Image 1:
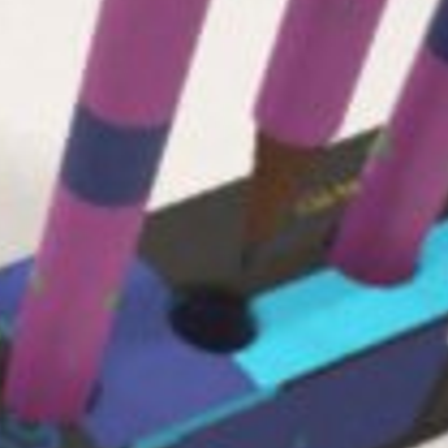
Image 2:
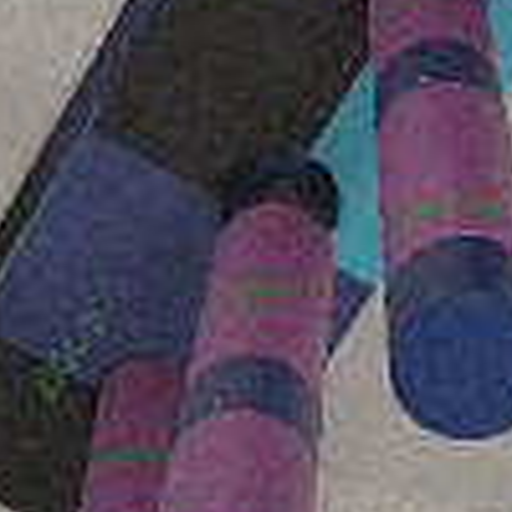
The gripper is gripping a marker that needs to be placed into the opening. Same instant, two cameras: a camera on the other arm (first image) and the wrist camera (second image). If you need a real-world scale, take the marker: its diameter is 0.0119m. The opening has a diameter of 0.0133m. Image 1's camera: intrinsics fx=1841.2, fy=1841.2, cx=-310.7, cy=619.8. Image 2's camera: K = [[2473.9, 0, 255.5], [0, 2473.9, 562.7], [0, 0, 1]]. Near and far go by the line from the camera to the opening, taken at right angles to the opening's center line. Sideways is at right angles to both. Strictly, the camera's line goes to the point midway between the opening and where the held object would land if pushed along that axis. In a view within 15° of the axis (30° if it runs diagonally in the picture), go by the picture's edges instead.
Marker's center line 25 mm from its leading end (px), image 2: (274, 262)
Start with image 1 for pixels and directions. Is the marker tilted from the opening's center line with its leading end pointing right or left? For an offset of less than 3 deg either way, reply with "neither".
neither
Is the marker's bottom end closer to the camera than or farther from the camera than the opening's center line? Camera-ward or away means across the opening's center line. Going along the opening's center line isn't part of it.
Farther
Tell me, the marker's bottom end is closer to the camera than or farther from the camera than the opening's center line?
Farther
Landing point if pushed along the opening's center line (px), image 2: (286, 165)
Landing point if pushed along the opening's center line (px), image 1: (232, 298)
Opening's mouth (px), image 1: (216, 316)
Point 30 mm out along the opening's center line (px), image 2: (275, 320)
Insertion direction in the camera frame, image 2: [0.02, -0.50, 0.87]
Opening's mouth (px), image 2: (279, 207)
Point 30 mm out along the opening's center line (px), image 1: (277, 152)
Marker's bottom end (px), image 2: (285, 186)
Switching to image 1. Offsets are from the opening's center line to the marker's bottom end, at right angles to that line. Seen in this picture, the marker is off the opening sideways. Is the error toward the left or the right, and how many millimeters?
Toward the right, 1.3 mm
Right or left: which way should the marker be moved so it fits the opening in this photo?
left
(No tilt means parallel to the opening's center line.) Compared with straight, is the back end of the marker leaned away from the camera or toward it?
Away from the camera
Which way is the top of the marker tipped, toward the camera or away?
away
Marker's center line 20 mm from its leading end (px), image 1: (285, 149)
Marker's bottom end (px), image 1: (244, 267)
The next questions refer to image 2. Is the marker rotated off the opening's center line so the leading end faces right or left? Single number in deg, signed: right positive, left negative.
2
